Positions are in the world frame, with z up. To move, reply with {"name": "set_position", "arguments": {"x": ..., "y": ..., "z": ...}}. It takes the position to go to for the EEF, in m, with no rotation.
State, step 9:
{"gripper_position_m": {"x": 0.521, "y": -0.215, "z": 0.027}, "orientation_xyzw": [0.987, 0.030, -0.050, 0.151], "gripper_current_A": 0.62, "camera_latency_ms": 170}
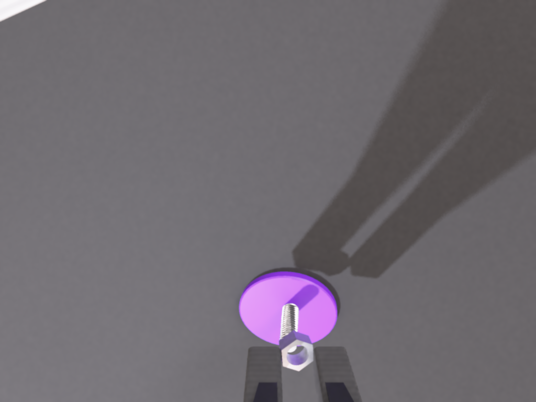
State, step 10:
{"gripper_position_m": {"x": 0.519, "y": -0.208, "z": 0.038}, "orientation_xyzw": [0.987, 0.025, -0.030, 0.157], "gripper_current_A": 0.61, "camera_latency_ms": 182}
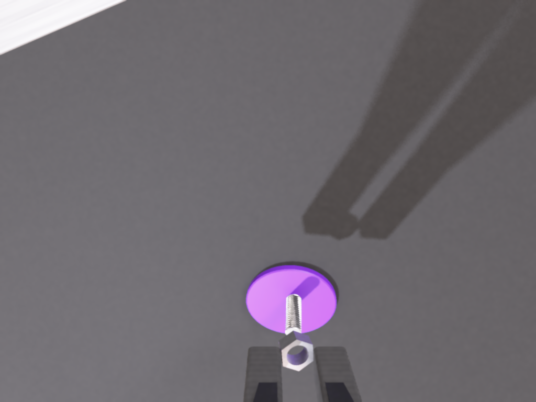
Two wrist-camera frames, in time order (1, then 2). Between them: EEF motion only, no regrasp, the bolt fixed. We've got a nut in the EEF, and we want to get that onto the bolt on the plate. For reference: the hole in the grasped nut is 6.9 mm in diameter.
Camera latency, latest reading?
182 ms
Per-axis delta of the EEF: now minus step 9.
{"x": -0.002, "y": 0.007, "z": 0.011}
